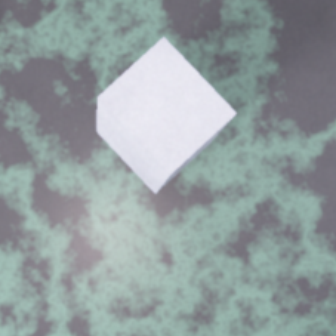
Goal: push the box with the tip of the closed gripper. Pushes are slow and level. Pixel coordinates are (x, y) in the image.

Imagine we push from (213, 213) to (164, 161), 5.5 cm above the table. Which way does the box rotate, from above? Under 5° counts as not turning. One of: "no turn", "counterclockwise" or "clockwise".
clockwise
